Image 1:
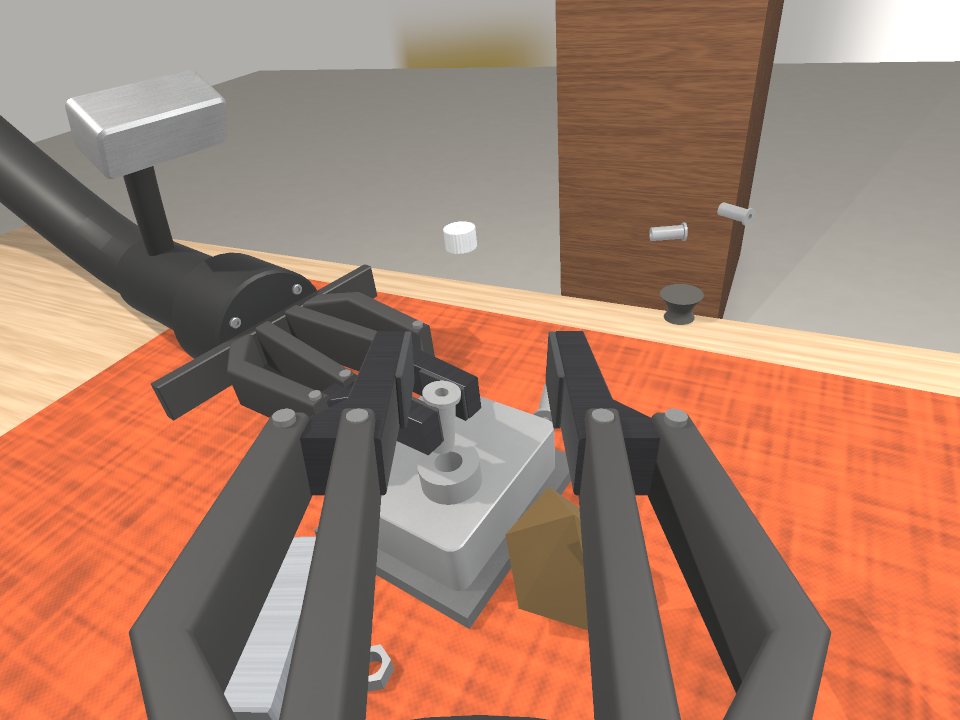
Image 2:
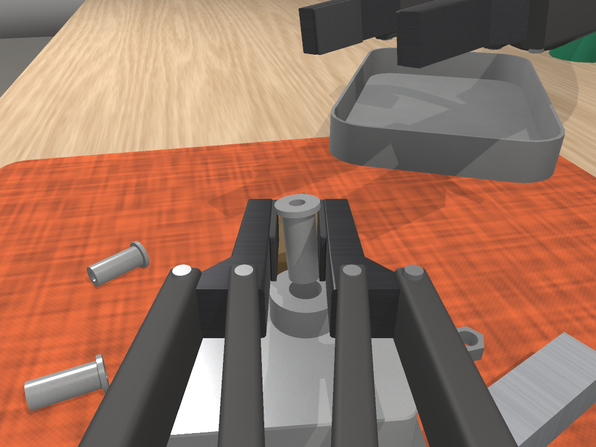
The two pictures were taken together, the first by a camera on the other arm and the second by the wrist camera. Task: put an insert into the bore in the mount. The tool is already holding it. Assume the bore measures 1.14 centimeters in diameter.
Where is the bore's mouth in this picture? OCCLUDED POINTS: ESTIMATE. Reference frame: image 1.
(448, 461)
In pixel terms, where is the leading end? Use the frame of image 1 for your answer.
(441, 444)
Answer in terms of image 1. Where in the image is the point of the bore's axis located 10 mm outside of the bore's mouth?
(445, 443)
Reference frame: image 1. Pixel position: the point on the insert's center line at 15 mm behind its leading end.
(441, 415)
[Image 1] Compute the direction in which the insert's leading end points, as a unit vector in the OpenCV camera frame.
[-0.04, 0.81, 0.58]
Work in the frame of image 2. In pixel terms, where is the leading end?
(304, 275)
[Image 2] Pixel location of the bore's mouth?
(305, 288)
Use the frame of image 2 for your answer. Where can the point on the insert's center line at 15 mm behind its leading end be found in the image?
(300, 235)
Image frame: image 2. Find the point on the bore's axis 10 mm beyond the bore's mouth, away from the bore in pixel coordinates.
(305, 264)
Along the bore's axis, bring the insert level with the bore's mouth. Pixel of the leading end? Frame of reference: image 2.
(304, 293)
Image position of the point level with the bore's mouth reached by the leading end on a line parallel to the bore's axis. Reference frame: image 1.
(443, 458)
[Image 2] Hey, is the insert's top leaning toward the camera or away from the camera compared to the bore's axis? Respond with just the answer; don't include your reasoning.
away
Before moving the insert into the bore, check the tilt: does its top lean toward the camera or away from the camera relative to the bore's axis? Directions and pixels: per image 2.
away
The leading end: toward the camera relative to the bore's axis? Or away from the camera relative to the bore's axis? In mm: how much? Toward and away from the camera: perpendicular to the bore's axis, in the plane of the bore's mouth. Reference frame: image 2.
3 mm toward
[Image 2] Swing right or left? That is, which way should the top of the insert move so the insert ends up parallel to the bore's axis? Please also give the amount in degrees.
5 degrees right
